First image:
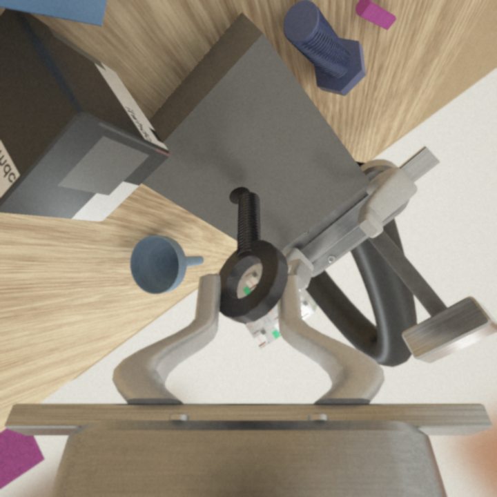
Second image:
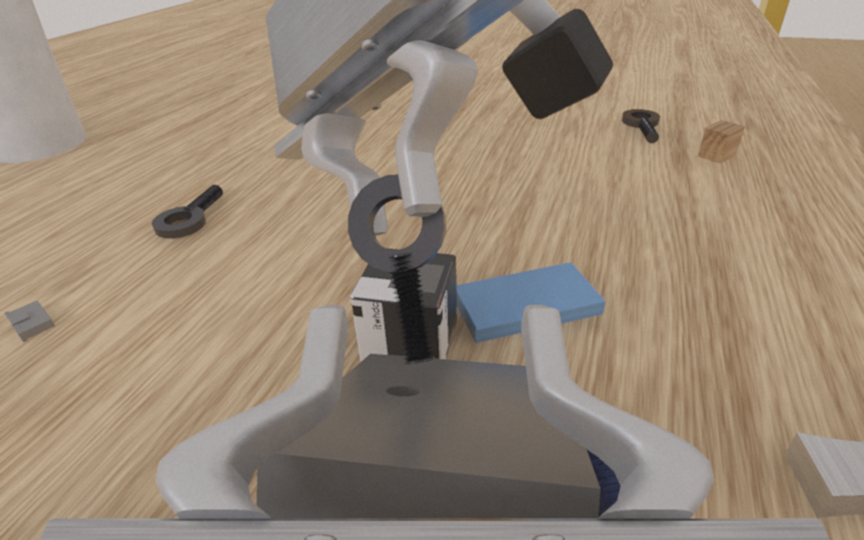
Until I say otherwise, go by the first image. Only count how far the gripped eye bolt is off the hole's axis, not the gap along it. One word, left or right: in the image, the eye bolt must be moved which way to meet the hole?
left

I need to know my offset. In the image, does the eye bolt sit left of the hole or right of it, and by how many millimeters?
Right of it, 3 mm

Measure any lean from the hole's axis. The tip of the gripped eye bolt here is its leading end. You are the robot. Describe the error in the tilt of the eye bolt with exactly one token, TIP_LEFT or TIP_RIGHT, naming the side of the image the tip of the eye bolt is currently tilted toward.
TIP_RIGHT

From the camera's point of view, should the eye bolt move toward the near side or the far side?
Toward the far side.

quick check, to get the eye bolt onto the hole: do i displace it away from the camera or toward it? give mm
away from the camera, 4 mm
